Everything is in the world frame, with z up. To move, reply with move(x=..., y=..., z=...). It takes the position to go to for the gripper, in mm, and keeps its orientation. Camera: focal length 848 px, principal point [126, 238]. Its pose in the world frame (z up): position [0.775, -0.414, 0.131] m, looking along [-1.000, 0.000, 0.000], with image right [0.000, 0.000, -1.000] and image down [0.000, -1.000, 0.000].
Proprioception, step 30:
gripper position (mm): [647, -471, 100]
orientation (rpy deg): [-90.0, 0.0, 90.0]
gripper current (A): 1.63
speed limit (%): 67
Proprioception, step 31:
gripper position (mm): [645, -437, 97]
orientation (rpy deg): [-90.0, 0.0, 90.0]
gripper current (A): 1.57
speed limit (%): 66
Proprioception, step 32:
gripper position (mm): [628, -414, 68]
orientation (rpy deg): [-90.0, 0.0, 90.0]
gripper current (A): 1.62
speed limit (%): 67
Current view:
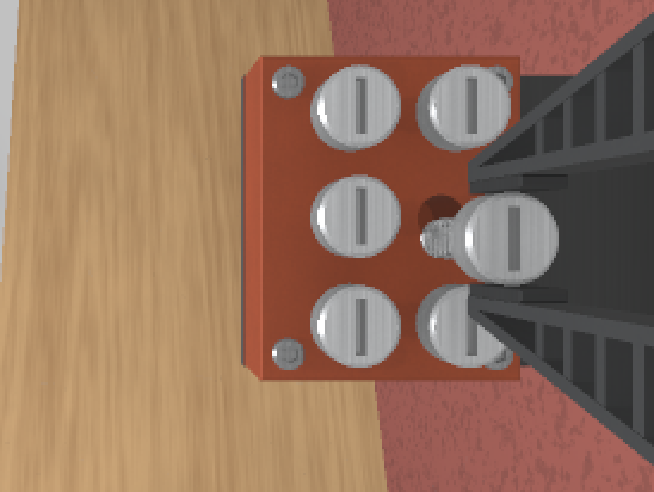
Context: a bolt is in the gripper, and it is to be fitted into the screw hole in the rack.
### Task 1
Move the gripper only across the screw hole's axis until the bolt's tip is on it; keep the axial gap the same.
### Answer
move(x=628, y=-410, z=67)
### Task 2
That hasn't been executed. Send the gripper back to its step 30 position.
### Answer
move(x=647, y=-471, z=100)
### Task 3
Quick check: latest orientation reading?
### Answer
[-90.0, 0.0, 90.0]
